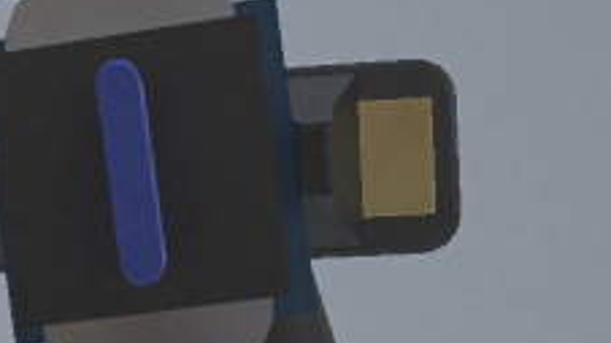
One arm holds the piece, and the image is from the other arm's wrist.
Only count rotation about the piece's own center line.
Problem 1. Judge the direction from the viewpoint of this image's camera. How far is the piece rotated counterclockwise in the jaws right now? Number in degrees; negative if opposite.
5
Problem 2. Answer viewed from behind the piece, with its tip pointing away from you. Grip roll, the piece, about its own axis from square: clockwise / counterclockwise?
clockwise
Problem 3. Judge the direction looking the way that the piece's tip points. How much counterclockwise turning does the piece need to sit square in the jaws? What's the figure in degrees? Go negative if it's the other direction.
5
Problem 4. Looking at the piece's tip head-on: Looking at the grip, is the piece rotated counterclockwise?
yes
